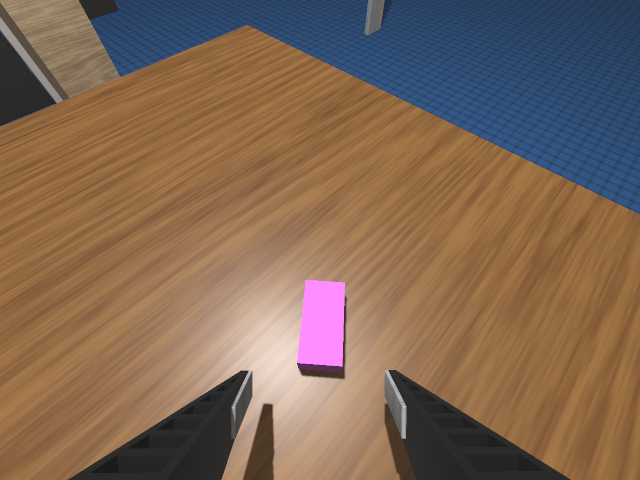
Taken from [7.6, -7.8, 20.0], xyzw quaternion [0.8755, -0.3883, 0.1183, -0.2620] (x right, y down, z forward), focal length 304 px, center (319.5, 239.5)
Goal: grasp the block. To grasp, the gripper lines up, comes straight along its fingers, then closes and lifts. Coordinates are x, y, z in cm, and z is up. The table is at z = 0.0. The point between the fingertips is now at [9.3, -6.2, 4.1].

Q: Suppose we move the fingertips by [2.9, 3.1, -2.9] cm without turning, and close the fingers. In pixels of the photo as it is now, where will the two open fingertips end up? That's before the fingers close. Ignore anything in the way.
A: [263, 316] and [362, 316]

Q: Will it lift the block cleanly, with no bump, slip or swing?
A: Yes.

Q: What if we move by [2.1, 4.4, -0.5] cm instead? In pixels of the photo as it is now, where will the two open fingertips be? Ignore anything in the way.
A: [231, 298] and [341, 298]

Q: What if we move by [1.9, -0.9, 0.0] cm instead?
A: [293, 365] and [421, 365]

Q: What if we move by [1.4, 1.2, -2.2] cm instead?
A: [265, 354] and [375, 353]
